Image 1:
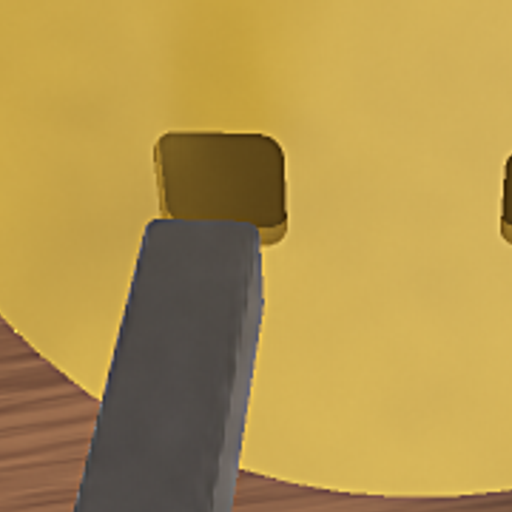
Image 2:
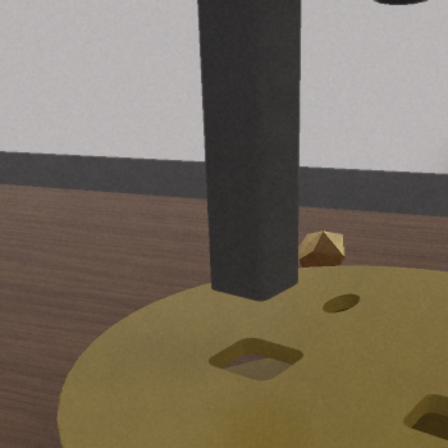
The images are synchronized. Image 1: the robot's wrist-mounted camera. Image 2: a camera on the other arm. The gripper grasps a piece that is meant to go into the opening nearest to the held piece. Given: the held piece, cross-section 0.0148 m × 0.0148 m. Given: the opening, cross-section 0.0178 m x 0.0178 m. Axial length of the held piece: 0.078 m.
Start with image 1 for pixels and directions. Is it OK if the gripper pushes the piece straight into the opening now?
Yes. It's lined up and straight, so guide it straight in.
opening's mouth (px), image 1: (221,190)
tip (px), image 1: (205,267)
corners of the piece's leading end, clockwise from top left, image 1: (143,217), (259,221), (264,315), (155,312)
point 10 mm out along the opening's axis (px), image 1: (212,233)
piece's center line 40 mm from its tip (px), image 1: (162,480)
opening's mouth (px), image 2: (256,357)
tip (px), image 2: (254,285)
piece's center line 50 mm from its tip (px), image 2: (250,33)
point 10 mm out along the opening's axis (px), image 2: (255,317)
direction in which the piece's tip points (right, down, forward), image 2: [0.02, 0.90, 0.42]
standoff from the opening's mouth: 17.7 mm
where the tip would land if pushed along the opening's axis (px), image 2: (256,357)
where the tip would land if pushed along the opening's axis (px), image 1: (221,190)
